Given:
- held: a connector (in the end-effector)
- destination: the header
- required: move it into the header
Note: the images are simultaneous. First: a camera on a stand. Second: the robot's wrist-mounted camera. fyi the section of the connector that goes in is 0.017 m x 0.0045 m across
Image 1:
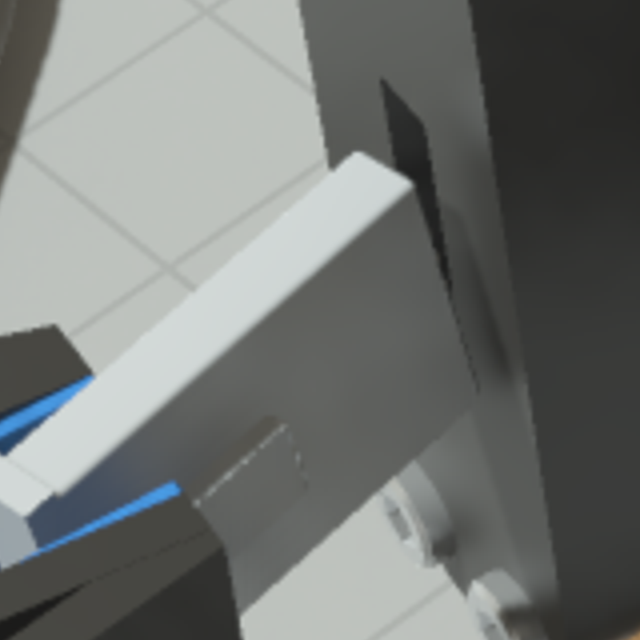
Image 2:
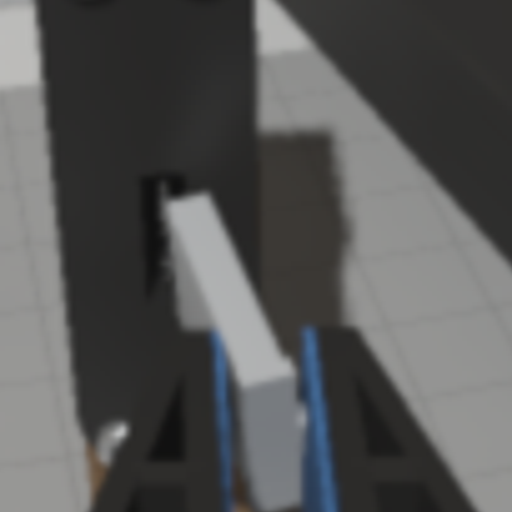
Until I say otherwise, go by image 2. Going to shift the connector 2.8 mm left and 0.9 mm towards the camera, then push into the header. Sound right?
No. Swing the connector's tail end 14° left and 4° towards the camera, pivoting on its tip. Twist it 3° clockwise, as seen from its tail end. Then make that move, and guide it straight in.
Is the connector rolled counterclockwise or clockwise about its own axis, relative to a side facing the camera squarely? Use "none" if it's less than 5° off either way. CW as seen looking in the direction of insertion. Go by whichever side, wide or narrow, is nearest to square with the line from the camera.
Clockwise
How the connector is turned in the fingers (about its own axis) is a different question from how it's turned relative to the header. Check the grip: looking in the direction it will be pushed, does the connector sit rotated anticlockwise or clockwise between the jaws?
It sits rotated anticlockwise between the jaws.
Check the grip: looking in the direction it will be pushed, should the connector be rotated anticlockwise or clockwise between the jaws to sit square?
It should be rotated clockwise between the jaws.
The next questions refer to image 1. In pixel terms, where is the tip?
[422, 274]
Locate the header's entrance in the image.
[421, 216]
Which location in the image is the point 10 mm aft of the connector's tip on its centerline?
[288, 393]
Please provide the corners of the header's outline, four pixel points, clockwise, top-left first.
[378, 73], [425, 125], [463, 354], [418, 302]
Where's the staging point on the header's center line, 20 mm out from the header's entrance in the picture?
[91, 384]
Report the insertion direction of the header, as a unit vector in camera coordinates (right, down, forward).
[0.86, -0.46, 0.23]
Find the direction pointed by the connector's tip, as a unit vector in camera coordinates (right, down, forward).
[0.70, -0.64, 0.32]
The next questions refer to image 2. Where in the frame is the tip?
[193, 258]
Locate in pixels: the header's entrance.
[165, 241]
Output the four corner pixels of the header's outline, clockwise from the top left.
[138, 175], [185, 173], [191, 304], [147, 306]
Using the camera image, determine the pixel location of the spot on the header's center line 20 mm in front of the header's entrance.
[167, 366]
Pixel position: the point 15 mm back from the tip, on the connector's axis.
[234, 354]
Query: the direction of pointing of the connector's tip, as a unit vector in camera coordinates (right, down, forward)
[-0.25, -0.51, 0.82]
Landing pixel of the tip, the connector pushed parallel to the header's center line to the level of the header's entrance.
[193, 248]
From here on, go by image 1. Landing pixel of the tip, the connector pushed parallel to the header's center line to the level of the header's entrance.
[451, 260]
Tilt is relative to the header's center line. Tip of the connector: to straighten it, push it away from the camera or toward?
Toward
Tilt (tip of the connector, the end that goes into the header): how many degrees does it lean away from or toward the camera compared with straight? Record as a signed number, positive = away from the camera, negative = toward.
6°
